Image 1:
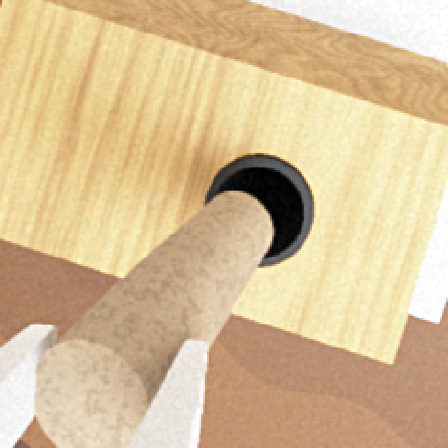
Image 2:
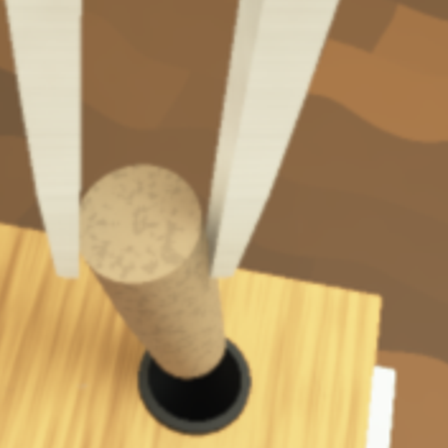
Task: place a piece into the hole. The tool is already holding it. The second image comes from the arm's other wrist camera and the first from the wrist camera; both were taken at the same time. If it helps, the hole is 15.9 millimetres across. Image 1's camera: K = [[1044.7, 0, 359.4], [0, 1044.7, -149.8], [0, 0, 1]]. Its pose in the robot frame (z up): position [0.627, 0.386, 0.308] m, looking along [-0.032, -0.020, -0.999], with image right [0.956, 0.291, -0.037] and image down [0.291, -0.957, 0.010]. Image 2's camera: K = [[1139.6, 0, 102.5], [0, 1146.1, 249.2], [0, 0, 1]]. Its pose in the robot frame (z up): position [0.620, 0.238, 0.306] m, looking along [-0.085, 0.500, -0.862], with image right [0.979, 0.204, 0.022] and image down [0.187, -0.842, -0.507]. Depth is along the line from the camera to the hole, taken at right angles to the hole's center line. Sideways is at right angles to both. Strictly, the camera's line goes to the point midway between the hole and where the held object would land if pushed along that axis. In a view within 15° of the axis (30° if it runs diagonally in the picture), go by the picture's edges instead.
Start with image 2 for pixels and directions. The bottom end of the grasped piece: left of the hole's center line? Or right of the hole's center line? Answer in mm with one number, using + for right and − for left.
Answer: -2.2
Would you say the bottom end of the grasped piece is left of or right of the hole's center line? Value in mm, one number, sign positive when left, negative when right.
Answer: 2.2
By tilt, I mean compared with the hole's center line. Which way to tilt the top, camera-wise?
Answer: Away from the camera.
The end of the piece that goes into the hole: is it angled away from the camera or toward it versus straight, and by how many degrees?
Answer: Away from the camera, 10°
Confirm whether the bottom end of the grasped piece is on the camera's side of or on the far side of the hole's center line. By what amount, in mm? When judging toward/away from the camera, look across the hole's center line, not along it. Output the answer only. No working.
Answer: far side, 0.9 mm
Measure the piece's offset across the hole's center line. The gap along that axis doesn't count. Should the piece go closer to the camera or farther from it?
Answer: Closer
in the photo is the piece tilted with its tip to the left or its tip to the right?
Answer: right
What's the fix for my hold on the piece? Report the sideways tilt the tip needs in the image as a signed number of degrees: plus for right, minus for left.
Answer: -11°
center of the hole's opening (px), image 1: (258, 212)
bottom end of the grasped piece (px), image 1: (238, 226)
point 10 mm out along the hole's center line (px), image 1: (250, 234)
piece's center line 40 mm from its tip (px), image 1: (114, 374)
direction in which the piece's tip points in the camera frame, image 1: [0.27, -0.11, 0.96]
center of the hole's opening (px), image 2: (194, 377)
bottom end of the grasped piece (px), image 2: (188, 341)
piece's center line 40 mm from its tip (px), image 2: (145, 241)
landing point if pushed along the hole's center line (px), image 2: (182, 369)
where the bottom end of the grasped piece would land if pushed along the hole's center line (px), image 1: (247, 203)
